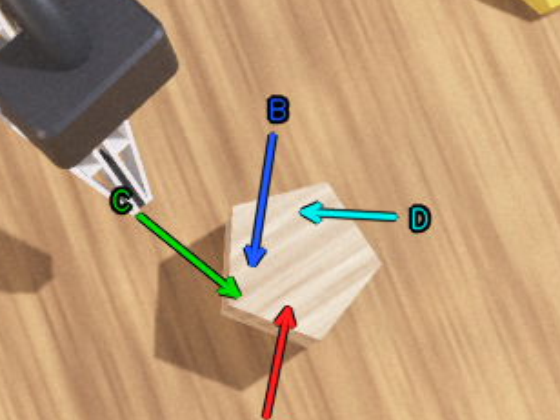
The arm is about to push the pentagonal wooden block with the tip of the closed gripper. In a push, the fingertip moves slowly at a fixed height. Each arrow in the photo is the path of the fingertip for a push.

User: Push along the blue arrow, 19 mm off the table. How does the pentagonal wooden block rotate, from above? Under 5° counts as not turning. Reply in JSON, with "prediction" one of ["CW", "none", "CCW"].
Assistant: {"prediction": "CCW"}

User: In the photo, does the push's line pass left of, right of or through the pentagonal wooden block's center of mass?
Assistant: Left of it

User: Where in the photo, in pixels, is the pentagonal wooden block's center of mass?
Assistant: (292, 265)

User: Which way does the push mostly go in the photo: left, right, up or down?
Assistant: down

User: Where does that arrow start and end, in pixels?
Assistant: From (272, 135) to (252, 263)
